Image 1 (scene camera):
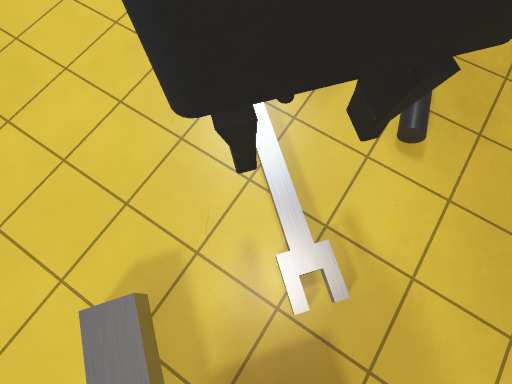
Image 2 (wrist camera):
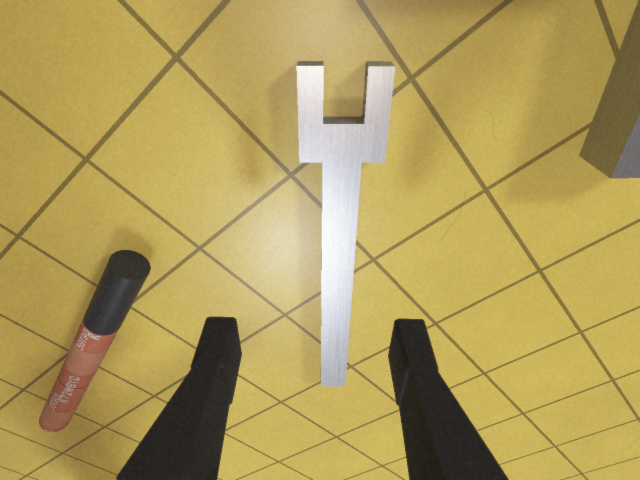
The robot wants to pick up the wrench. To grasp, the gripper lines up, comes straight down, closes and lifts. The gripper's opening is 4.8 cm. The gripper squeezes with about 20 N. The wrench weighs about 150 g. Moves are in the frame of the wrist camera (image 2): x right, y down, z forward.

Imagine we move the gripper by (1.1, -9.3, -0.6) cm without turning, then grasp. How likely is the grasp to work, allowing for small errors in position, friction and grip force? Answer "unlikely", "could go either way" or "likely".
could go either way

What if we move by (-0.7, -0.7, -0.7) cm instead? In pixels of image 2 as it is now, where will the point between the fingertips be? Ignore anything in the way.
(293, 319)

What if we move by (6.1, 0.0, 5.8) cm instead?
(446, 306)

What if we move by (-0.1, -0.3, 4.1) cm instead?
(313, 305)

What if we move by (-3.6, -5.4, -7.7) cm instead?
(0, 43)
